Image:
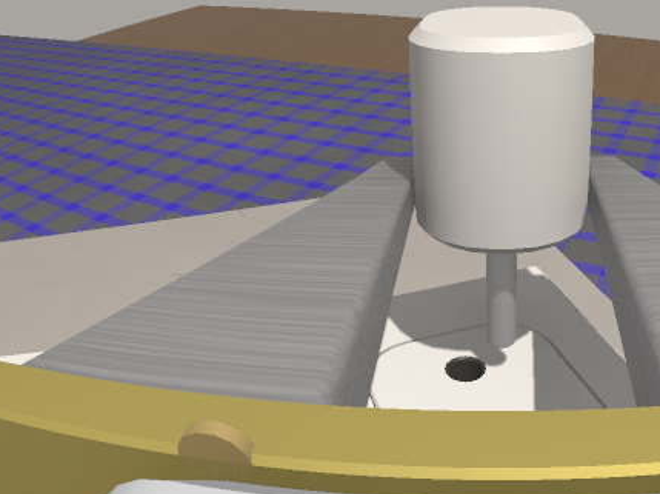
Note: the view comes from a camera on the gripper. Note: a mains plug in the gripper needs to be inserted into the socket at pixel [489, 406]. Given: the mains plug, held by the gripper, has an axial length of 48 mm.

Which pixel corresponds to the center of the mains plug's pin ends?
(501, 308)
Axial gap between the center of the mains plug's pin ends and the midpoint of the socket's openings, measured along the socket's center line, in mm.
4.5 mm
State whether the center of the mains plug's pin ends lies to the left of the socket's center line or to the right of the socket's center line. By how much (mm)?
right, 1.6 mm
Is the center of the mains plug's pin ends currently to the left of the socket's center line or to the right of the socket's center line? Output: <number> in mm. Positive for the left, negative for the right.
-1.6
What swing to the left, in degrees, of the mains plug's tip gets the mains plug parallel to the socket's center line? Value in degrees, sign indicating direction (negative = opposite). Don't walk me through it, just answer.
1
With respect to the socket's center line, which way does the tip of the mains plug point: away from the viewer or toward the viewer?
toward
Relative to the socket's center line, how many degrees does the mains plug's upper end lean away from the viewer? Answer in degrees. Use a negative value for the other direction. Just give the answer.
2
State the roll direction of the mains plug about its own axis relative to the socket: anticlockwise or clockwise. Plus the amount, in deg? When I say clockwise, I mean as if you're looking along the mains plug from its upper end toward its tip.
clockwise, 24 degrees
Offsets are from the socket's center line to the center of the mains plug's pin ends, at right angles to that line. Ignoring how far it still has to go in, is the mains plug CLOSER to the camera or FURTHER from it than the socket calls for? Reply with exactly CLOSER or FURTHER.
FURTHER
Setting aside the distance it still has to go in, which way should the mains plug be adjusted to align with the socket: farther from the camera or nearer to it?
Nearer
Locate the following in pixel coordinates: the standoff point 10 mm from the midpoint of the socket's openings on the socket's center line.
(489, 354)
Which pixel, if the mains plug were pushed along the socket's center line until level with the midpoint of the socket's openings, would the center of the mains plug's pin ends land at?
(501, 330)
